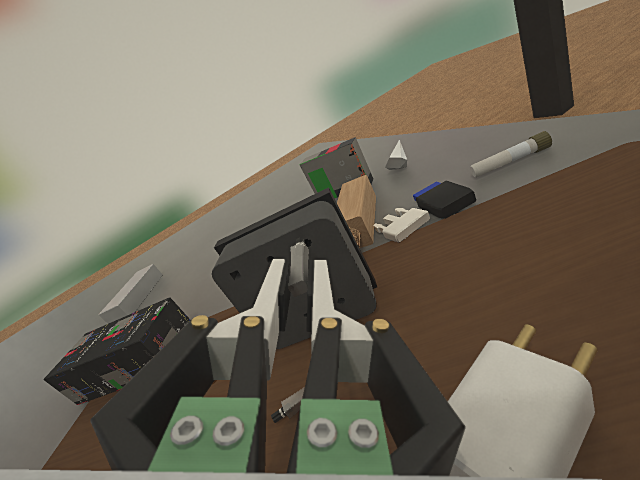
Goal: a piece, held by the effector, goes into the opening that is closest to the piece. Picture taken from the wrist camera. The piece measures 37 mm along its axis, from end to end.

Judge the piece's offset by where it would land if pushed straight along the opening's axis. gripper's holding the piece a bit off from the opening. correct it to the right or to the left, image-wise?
to the right
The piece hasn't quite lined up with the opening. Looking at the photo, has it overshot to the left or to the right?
It has overshot to the left.
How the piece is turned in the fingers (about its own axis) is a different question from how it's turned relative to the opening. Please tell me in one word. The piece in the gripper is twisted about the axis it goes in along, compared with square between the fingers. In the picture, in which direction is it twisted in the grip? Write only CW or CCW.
CCW
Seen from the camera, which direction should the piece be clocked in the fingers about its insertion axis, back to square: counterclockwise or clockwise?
clockwise
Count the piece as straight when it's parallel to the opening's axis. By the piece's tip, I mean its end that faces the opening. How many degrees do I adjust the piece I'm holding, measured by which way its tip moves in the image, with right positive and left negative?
2°
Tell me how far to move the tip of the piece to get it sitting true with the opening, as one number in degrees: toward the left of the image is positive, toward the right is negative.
-2°
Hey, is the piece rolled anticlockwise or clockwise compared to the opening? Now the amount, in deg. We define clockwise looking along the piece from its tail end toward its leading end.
Can't tell exactly from this view: probably between 20 degrees clockwise and 14 degrees anticlockwise. I'd look again from closer, or from another side.
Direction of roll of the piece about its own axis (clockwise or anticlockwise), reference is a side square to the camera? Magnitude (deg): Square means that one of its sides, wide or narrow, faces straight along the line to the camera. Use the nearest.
Can't tell exactly from this view: probably between 19 degrees anticlockwise and 53 degrees anticlockwise. I'd look again from closer, or from another side.
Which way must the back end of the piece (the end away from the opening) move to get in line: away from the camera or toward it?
Toward it
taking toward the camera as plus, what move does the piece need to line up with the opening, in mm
-5.3 mm
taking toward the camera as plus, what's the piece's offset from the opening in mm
+5.3 mm
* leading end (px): (300, 241)
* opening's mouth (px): (307, 243)
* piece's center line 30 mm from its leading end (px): (299, 277)
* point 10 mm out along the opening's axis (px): (306, 252)
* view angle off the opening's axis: 28 degrees
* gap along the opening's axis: 8.6 mm
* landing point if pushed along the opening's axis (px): (300, 233)
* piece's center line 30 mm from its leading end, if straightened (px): (297, 274)
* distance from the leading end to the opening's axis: 6.6 mm
